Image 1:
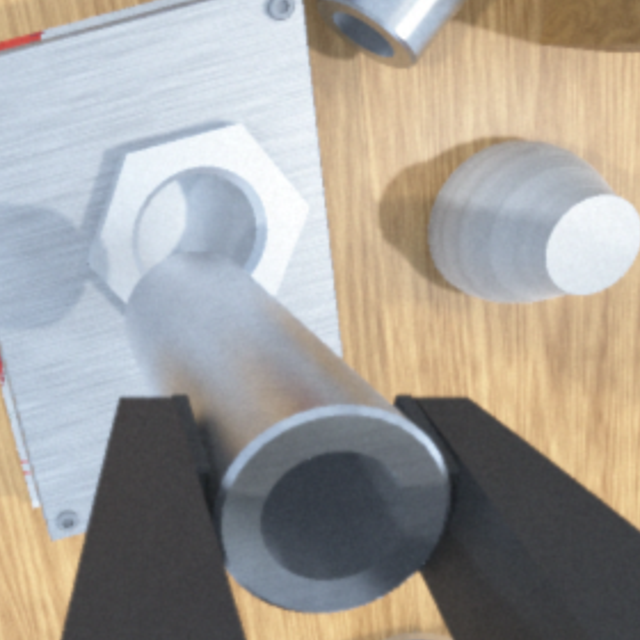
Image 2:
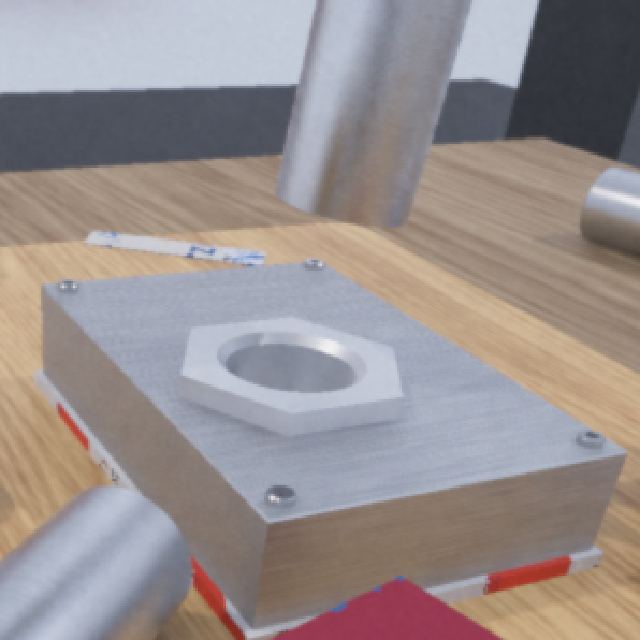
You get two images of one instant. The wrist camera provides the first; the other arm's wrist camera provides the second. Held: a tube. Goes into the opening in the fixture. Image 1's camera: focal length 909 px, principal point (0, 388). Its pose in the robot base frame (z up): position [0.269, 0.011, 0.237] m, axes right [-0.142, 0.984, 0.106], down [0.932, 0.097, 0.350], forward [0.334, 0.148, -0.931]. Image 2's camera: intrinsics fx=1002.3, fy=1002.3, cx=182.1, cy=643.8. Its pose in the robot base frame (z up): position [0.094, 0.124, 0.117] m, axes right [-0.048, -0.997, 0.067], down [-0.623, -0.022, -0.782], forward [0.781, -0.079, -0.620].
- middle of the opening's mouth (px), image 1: (200, 237)
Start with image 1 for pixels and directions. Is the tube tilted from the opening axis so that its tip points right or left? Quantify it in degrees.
right, 6°
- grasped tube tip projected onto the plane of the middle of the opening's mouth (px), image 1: (155, 284)
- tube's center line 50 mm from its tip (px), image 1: (257, 409)
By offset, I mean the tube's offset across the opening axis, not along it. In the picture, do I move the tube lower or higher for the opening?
Move it higher in the picture.
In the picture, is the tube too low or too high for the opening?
It's too low in the picture.
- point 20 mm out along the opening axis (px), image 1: (229, 255)
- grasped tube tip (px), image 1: (192, 318)
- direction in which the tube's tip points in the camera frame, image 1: [0.00, -0.35, 0.94]
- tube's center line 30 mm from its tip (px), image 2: (383, 41)
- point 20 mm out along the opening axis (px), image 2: (305, 266)
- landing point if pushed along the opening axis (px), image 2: (320, 340)
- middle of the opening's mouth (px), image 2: (291, 360)
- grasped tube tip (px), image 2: (341, 205)
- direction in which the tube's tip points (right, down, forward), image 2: [-0.17, 0.79, 0.60]
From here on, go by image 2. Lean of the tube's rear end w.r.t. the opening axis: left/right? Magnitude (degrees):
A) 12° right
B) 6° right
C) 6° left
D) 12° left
B
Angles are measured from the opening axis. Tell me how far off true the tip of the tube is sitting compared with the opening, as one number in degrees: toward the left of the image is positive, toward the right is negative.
6°
